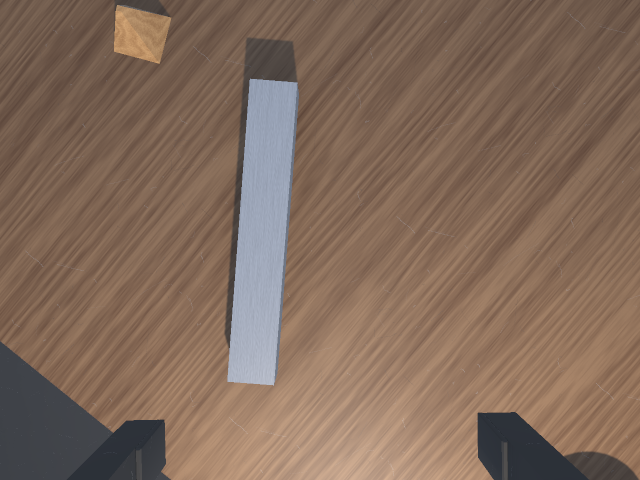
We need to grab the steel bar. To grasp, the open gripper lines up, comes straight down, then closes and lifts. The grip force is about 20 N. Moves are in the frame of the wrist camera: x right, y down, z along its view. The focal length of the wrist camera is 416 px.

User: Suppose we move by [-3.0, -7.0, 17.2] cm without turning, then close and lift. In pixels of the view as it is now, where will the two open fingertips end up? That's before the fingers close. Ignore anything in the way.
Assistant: [211, 232] and [347, 229]

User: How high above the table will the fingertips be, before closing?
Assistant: 0.8 cm

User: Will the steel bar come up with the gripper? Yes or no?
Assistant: Yes
